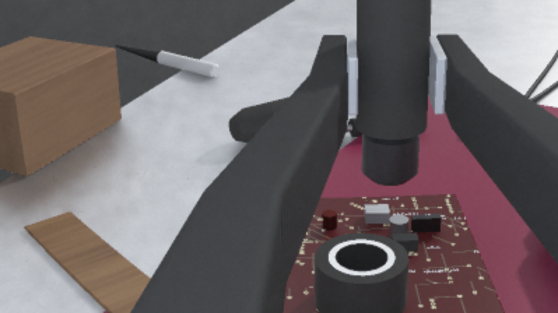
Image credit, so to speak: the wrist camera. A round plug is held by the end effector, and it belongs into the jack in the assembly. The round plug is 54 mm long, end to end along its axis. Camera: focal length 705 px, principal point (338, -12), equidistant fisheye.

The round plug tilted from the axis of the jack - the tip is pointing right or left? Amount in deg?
0.3° right
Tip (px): (389, 177)
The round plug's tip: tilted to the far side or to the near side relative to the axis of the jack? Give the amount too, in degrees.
0.0°
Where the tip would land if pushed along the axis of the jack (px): (386, 266)
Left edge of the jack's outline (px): (335, 256)
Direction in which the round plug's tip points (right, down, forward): [0.00, 0.98, 0.20]
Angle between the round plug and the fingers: 90.0°
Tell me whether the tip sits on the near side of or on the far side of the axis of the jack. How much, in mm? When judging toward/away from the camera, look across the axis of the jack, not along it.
4.4 mm to the near side
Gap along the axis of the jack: 27.0 mm
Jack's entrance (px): (361, 257)
